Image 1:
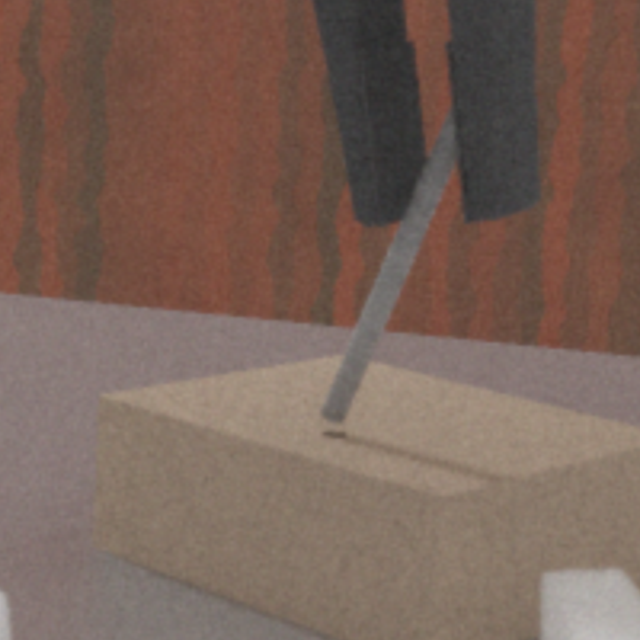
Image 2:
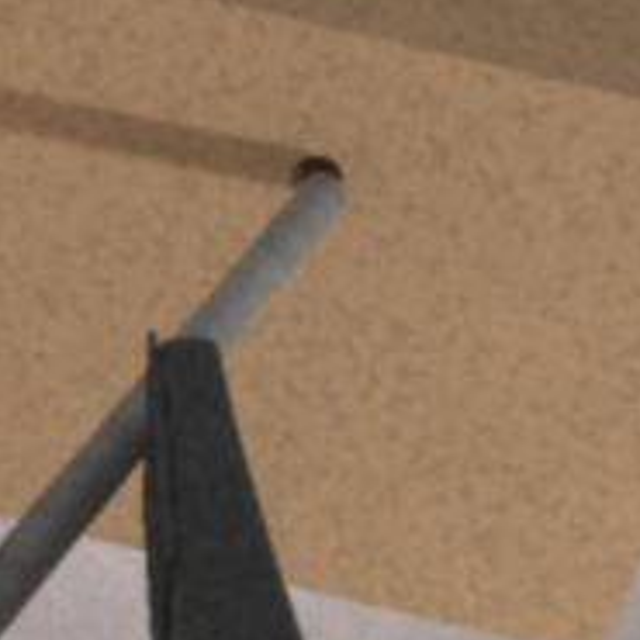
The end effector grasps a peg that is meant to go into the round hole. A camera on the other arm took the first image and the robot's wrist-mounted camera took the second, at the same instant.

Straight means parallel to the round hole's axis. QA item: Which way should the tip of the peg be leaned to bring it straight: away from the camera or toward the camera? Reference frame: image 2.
The tip should be leaned 3° away from the camera.
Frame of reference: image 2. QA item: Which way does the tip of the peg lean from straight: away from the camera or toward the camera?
The tip leans 3° toward the camera.
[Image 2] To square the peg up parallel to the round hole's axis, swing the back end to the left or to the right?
right
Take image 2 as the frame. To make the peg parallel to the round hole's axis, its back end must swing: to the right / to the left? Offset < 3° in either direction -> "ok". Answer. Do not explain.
right
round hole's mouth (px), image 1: (335, 434)
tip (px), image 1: (331, 417)
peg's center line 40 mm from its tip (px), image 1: (429, 188)
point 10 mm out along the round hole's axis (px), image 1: (339, 371)
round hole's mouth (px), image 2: (316, 177)
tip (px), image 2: (324, 193)
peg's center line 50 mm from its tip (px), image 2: (26, 558)
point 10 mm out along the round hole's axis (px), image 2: (308, 241)
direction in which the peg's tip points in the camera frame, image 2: [0.49, -0.57, 0.66]
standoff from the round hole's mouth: 3 mm
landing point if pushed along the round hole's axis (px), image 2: (326, 177)
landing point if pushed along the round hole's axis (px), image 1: (330, 433)
